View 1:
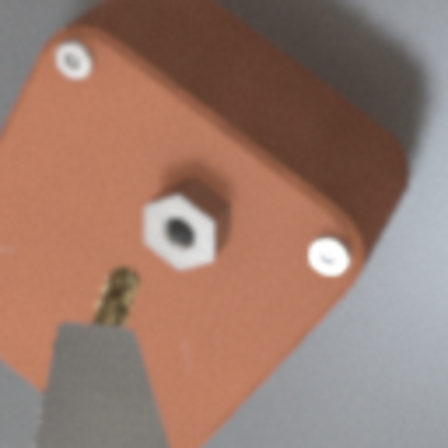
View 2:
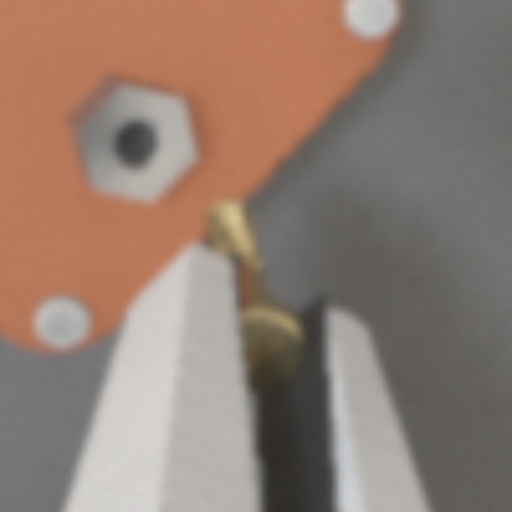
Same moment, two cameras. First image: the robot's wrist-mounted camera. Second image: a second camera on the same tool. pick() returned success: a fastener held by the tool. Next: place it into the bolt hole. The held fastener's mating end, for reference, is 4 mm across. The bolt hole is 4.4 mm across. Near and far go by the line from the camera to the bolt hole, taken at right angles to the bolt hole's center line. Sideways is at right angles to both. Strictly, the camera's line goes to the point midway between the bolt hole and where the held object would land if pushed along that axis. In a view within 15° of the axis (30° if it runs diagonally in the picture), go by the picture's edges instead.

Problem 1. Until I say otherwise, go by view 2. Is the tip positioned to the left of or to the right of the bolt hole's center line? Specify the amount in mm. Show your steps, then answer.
Tip at (229, 218), bolt hole at (138, 144)
Gap along the axis ≈ 17.4 mm
Pushed straight in, it lands at (176, 165)
Its miss has a component of 38.2 px to the right
Scale that way ≈ 10.26 px/mm
Offset = 38.2 / 10.26 = 3.7 mm
So: 3.7 mm right

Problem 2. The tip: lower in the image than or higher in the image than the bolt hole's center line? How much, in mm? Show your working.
Tip at (229, 218), bolt hole at (138, 144)
Gap along the axis ≈ 17.4 mm
Pushed straight in, it lands at (176, 165)
Its miss has a component of 23.9 px toward the bottom of the picture
Scale that way ≈ 10.13 px/mm
Offset = 23.9 / 10.13 = 2.4 mm
So: 2.4 mm lower

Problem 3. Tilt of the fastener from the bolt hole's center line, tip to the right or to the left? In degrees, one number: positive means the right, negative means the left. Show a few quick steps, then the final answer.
Tip at (229, 218)
20 mm back along its center line: (252, 345)
If it were straight, that would be at (307, 296)
The difference has a component of 51.0 px to the left
At about 12.9 px/mm, that's 51.0 / 12.9 = 4.0 mm
Its tail end leans asin(4.0 / 20) = 12° that way, so its tip points to the right
So: 12

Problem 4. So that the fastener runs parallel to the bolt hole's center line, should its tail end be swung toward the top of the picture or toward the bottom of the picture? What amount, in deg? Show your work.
Tip at (229, 218)
20 mm back along its center line: (252, 345)
If it were straight, that would be at (307, 296)
The difference has a component of 47.4 px toward the bottom of the picture
At about 12.46 px/mm, that's 47.4 / 12.46 = 3.8 mm
Its tail end leans asin(3.8 / 20) = 11° that way, so its tip points toward the top of the picture
So: 11° up
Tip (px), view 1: (125, 277)
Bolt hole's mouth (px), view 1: (178, 233)
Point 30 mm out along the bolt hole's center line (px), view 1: (66, 360)
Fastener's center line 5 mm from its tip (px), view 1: (115, 305)
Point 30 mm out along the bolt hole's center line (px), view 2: (230, 240)
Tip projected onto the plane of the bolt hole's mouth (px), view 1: (186, 208)

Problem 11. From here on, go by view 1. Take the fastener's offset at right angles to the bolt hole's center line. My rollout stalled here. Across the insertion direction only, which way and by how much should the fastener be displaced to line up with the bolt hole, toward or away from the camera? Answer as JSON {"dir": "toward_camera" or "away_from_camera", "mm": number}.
{"dir": "away_from_camera", "mm": 4.2}

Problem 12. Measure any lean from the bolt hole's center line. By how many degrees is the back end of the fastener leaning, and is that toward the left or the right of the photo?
16°, toward the right.
